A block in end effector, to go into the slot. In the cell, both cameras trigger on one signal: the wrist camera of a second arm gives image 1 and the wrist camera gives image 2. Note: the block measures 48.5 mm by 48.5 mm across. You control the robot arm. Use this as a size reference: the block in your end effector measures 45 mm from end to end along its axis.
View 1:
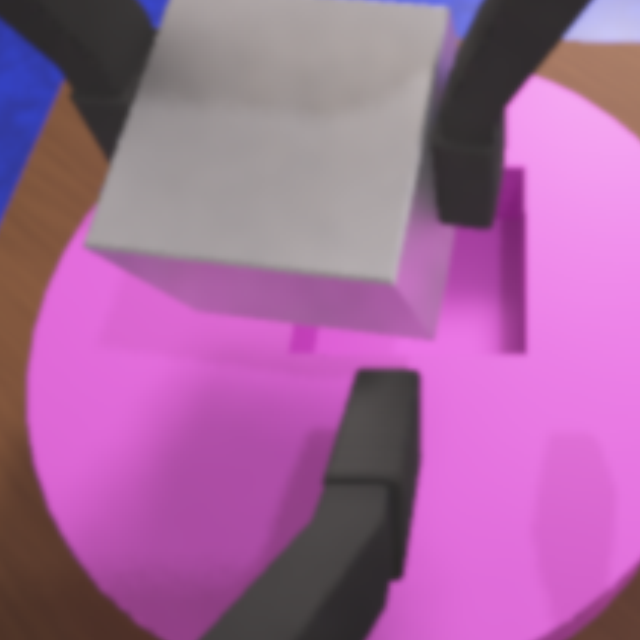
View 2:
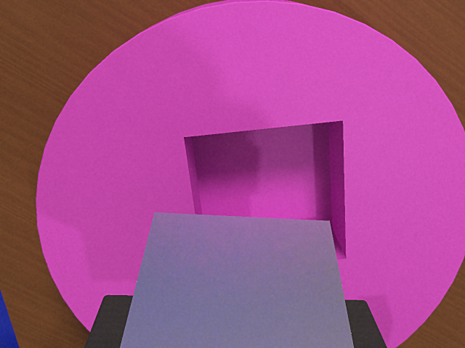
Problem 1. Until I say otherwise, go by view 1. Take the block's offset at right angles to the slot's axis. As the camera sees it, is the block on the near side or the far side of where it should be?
the near side

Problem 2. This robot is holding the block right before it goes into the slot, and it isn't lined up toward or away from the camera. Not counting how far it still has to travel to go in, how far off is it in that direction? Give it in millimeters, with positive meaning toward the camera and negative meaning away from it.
+5.9 mm

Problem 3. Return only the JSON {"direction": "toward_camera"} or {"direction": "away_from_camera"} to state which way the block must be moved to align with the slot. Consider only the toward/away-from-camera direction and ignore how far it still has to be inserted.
{"direction": "away_from_camera"}

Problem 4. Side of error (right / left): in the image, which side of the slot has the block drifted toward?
Left

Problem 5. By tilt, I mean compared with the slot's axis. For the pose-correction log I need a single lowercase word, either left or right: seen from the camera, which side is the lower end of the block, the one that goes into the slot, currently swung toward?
right

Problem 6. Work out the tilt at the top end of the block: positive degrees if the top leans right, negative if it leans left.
-7.7°

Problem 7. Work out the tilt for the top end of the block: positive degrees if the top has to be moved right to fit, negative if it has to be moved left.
+7.7°

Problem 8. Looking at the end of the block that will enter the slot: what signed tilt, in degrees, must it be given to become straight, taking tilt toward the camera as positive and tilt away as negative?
12.7°

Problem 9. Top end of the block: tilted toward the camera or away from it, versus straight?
Toward

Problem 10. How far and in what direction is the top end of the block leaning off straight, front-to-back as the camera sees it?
12.7° toward the camera

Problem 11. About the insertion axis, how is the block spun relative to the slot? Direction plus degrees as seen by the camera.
CW 8.0°

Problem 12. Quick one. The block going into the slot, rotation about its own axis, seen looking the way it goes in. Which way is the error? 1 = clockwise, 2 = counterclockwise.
1

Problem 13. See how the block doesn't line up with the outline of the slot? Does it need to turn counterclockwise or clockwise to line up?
counterclockwise
